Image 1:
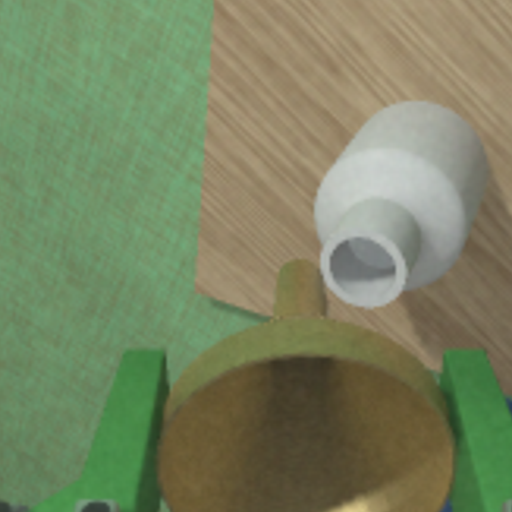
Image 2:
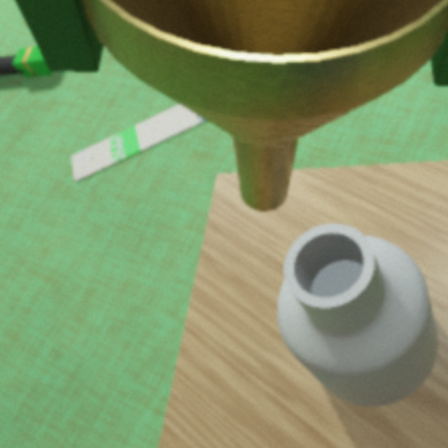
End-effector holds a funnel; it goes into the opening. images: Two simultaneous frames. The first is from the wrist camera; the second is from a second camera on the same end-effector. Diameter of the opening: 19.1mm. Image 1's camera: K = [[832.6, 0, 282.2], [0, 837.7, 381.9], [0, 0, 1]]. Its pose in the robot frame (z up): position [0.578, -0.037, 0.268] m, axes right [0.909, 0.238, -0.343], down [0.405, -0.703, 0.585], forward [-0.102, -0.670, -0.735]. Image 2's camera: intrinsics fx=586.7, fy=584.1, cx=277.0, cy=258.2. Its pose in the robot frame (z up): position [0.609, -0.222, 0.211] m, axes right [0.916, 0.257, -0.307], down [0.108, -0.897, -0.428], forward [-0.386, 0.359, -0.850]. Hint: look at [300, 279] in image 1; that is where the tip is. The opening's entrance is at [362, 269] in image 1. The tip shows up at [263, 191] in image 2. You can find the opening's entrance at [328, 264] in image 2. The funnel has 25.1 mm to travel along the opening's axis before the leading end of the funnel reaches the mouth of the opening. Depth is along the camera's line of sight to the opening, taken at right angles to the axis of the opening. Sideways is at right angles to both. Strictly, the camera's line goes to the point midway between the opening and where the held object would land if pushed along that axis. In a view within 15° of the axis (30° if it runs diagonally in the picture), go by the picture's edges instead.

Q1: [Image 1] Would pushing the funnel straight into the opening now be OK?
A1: Not yet. Swing the funnel's tail end 18 degrees to the left and 9 degrees away from the viewer, pivoting on its tip. Move the funnel 12.5 mm to the right and 4.3 mm away from the viewer. Then guide it straight in.

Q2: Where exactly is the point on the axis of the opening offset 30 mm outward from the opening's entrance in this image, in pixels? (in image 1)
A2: [329, 328]

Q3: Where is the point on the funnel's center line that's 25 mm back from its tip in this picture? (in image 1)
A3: [301, 337]

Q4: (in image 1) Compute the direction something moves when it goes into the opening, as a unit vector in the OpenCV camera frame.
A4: [0.34, -0.58, 0.74]

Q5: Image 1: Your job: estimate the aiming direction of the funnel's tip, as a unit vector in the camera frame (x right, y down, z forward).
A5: [0.00, -0.62, 0.79]

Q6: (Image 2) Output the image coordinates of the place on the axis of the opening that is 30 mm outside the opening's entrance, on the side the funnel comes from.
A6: [296, 207]

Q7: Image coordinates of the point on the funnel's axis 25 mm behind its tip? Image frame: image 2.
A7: [266, 122]

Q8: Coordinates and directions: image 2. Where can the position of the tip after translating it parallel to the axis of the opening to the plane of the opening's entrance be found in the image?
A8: [293, 238]

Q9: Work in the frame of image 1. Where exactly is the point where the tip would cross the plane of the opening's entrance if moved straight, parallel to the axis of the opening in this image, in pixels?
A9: [330, 233]
